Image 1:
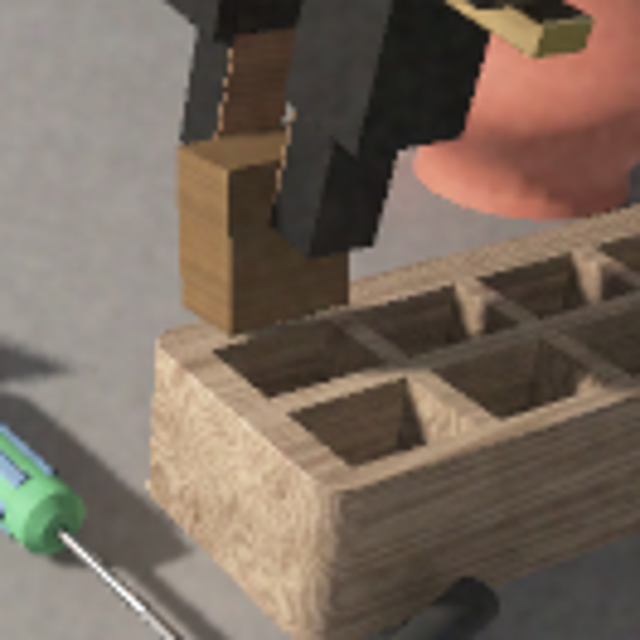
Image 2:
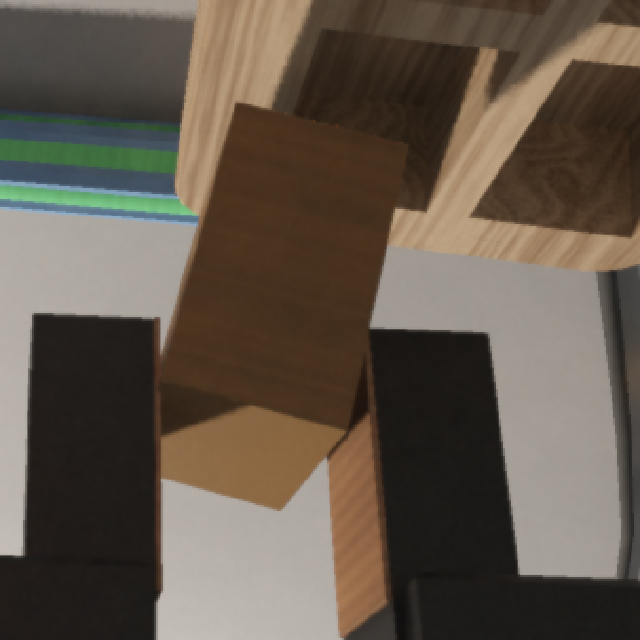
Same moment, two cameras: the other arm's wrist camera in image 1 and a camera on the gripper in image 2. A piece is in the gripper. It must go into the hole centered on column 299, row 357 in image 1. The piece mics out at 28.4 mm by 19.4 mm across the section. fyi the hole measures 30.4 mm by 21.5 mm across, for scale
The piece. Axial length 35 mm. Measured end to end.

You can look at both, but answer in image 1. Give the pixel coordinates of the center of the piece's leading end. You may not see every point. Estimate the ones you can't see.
[264, 305]

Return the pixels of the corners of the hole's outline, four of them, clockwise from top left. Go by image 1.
[209, 350], [327, 318], [390, 363], [268, 399]

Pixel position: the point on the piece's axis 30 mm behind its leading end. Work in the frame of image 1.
[262, 168]

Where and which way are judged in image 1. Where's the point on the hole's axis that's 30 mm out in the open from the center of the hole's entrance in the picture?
[314, 227]

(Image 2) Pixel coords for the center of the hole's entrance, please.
[379, 129]

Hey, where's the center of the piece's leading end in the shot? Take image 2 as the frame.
[290, 193]

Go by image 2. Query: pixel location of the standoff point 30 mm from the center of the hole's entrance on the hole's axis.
[367, 350]

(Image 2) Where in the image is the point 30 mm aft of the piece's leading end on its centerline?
[236, 413]

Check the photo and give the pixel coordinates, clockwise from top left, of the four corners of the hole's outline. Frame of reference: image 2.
[321, 28], [521, 52], [426, 212], [266, 191]

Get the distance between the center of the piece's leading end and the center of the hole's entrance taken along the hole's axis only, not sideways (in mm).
8.4 mm

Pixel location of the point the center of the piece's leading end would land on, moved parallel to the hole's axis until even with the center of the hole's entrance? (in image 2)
[295, 136]

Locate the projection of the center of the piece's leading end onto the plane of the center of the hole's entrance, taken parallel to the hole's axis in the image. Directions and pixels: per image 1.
[260, 340]

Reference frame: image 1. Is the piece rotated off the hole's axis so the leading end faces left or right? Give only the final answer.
right

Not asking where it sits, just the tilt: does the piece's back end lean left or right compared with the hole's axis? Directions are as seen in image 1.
left

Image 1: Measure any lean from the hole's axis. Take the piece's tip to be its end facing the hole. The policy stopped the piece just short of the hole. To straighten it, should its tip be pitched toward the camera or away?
Its tip should be pitched away from the camera.

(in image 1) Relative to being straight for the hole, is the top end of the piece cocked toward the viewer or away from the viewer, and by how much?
Away from the viewer, 5°

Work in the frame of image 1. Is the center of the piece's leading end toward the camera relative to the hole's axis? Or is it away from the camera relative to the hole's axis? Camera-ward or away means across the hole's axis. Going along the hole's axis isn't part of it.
away

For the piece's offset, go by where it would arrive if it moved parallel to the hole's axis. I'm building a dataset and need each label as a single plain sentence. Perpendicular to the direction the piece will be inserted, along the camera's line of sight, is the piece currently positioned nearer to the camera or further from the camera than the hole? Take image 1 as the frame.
It is positioned further from the camera.

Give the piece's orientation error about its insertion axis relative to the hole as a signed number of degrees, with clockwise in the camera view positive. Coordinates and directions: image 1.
2°

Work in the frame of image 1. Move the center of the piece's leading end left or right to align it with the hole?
right

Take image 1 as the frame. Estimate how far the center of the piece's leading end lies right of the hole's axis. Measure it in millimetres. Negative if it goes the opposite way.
-8.4

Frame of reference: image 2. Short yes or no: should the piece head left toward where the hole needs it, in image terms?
No

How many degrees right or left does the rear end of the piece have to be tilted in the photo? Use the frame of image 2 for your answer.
8° right.

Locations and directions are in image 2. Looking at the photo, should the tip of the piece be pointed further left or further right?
It should be pointed further left.
